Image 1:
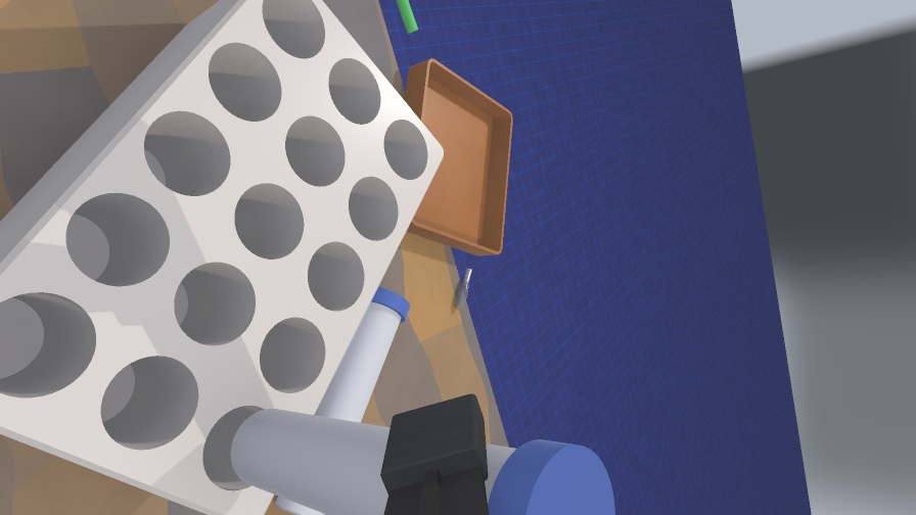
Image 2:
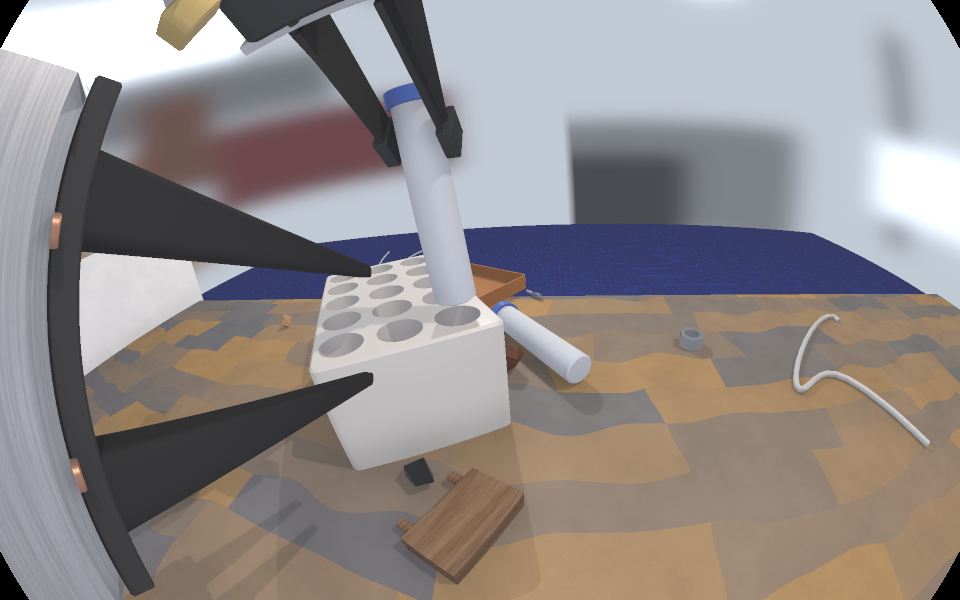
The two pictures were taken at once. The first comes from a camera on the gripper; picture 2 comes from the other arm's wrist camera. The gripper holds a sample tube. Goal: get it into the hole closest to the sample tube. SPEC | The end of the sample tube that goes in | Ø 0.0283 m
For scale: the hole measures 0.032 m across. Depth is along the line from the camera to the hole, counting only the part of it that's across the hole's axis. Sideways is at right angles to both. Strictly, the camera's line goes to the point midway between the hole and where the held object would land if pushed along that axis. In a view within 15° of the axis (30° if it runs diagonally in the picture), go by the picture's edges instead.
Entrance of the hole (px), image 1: (243, 447)
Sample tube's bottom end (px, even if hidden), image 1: (266, 446)
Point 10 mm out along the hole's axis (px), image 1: (256, 451)
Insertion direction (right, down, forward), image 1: [-0.76, 0.06, 0.65]
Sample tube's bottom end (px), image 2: (455, 297)
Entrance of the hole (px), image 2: (457, 315)
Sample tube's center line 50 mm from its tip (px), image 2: (439, 226)
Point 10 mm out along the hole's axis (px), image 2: (455, 302)
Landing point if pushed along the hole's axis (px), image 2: (458, 313)
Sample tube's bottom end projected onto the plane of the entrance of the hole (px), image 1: (250, 441)
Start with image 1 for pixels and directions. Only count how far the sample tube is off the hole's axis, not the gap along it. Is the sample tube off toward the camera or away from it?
away
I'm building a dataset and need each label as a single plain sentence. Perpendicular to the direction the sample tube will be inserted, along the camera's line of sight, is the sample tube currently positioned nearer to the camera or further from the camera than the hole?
It is positioned further from the camera.
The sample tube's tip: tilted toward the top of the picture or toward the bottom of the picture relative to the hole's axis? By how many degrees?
Down, 0.7°
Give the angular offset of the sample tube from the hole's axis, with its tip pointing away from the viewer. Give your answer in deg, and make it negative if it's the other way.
4.8
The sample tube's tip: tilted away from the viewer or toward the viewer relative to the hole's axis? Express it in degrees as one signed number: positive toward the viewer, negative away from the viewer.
-4.8
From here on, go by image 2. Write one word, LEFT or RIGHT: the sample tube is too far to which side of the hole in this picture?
RIGHT
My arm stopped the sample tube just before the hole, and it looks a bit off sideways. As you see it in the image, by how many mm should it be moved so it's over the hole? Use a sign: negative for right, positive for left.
+1 mm
